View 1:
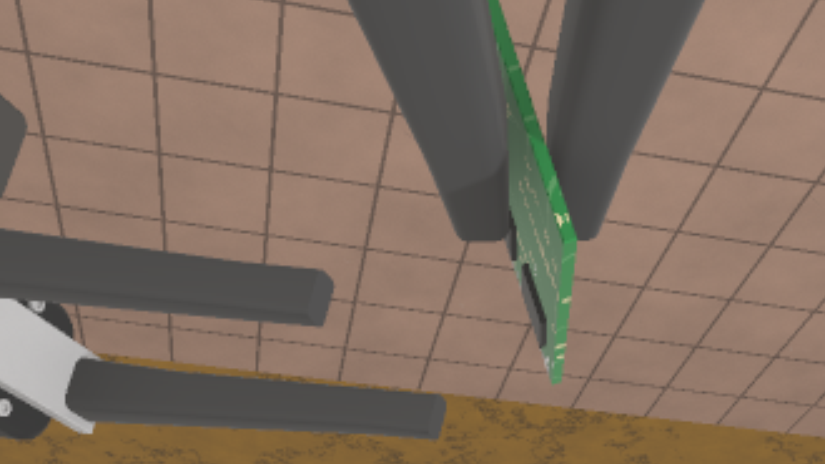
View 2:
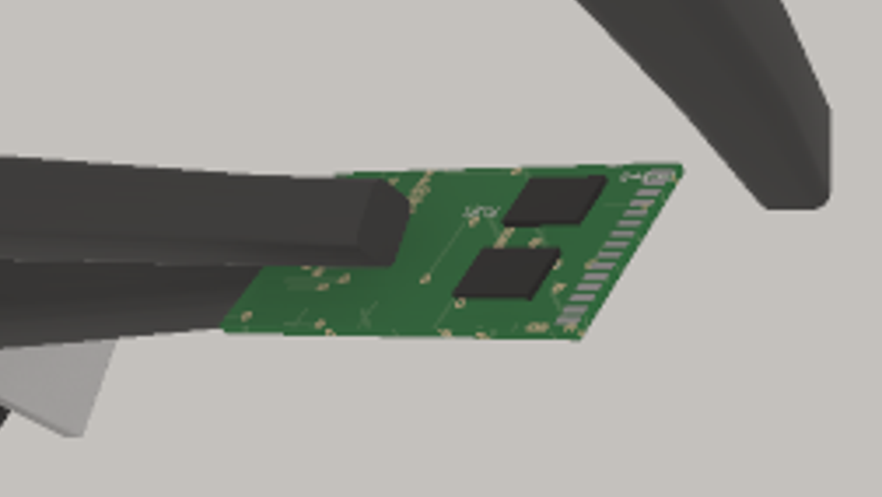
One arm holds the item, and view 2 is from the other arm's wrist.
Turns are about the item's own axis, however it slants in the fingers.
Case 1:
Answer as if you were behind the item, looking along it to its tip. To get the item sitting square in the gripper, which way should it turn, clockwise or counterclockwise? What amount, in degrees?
Clockwise, 17.7°

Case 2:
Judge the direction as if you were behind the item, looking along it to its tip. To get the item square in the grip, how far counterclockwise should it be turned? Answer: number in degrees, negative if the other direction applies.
-17.7
